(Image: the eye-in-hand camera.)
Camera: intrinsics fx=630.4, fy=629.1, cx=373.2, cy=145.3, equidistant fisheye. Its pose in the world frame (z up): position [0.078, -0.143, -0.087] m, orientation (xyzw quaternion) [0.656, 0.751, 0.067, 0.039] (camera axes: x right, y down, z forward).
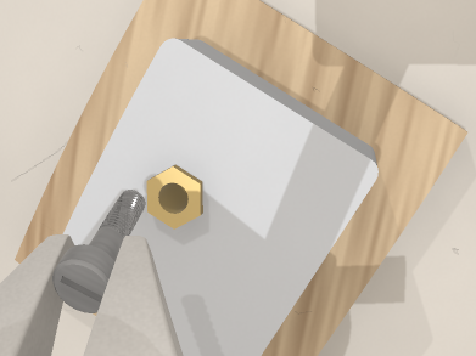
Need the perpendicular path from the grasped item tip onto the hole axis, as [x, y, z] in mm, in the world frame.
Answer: [1.2, 5.9, 0.0]
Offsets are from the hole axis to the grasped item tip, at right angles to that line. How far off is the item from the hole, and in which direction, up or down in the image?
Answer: 2.0 mm up
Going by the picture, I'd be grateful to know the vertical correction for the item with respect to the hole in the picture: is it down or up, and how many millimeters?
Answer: Down, 2.0 mm
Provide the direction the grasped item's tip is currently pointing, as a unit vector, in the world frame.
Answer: [-0.25, -0.05, -0.97]
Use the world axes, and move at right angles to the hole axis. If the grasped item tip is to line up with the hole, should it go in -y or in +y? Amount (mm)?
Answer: 5.9 mm +y
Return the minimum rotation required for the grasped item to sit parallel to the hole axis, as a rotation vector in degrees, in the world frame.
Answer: [3, -14, 0]
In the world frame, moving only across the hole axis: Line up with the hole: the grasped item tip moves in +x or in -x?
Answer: +x
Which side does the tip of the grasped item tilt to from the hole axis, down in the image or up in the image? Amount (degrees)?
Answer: 15° up
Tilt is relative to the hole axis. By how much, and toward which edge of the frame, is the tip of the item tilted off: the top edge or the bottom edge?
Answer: 15° toward the top edge
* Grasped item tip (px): [132, 201]
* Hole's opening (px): [173, 198]
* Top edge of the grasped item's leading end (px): [130, 189]
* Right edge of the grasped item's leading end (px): [145, 201]
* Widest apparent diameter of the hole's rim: 31 px
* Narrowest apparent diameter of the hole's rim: 29 px
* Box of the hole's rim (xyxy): [158, 183, 188, 213]
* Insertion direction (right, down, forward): [-0.03, -0.15, 0.99]
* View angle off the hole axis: 21°
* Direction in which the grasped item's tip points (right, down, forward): [-0.04, -0.40, 0.92]
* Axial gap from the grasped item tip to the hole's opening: 11.5 mm
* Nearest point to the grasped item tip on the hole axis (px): [158, 211]
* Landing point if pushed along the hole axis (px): [149, 189]
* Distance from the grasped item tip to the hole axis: 6.0 mm
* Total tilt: 15°
